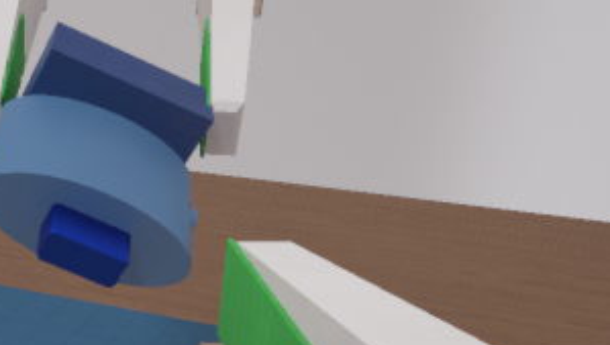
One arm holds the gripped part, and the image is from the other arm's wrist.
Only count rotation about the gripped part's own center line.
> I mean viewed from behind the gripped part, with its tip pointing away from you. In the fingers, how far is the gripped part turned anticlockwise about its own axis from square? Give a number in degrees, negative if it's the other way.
24
